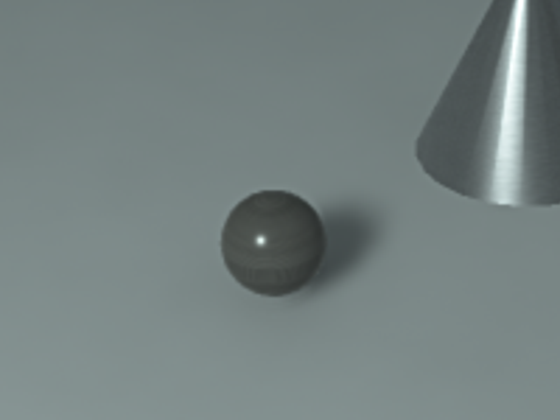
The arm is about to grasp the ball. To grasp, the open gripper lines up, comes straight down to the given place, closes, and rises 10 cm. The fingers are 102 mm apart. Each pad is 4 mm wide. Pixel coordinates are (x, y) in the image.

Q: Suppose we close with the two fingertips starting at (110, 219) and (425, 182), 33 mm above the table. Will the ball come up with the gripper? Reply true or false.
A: false
